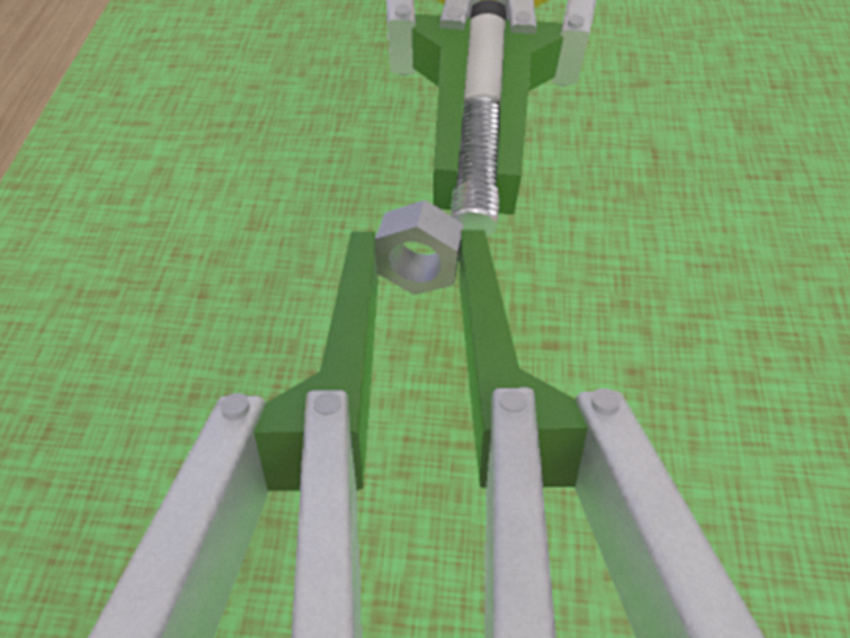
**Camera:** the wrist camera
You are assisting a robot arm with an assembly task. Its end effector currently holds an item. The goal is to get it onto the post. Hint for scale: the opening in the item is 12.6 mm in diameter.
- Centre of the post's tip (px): (473, 225)
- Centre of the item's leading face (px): (423, 235)
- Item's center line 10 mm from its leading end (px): (415, 262)
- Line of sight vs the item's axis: 41°
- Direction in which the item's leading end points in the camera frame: [0.19, -0.67, 0.72]
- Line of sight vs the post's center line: 53°
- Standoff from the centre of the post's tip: 2.8 mm
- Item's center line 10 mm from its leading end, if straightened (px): (419, 268)
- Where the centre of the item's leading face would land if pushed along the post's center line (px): (424, 226)

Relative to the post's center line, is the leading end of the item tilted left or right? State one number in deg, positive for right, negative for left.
6

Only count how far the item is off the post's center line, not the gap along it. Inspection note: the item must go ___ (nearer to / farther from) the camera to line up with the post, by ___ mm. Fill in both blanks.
Nearer to, 2.2 mm

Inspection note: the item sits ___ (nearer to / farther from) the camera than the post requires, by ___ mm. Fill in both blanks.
Farther from, 2.2 mm

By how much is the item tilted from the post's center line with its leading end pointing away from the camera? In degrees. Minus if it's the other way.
13

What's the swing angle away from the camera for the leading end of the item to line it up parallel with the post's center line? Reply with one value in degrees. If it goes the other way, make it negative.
-13

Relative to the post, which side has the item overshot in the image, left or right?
Left

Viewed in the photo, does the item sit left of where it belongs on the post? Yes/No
Yes
